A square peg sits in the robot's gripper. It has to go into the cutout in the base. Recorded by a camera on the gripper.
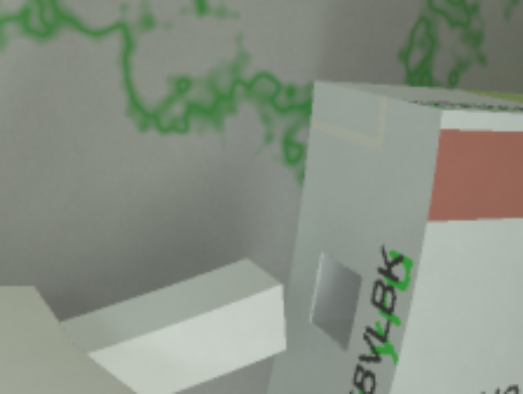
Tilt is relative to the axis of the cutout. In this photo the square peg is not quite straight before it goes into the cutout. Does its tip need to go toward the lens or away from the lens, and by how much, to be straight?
Away from the lens, 5.3°
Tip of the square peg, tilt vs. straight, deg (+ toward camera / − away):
5.3°
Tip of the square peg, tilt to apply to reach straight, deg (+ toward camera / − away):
-5.3°
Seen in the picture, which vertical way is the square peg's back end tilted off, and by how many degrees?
Down, 16.3°
